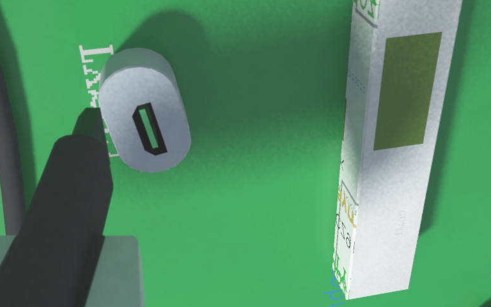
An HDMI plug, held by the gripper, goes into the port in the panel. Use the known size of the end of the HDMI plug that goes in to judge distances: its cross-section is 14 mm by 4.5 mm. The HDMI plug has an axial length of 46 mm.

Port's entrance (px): [148, 130]
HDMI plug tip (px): [94, 135]
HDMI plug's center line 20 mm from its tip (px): [70, 212]
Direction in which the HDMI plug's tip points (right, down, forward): [0.00, -0.61, 0.79]
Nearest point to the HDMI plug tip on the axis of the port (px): [153, 177]
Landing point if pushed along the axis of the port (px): [97, 91]
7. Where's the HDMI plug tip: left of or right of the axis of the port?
Left
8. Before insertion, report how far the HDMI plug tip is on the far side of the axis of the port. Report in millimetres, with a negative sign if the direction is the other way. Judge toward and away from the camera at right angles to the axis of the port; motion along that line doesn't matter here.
-10.6
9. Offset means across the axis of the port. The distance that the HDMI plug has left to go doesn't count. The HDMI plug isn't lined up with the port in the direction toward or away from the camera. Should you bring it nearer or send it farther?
Farther
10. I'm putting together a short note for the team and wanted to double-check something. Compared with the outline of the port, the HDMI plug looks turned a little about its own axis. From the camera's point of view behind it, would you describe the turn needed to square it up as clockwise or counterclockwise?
Counterclockwise
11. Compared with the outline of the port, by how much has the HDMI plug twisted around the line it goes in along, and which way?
Clockwise, 12°.
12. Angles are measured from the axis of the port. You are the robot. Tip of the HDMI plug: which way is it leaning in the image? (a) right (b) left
a
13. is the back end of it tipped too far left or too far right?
left
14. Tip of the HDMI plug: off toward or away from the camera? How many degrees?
Toward, 8°
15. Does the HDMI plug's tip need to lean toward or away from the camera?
It needs to lean away from the camera.
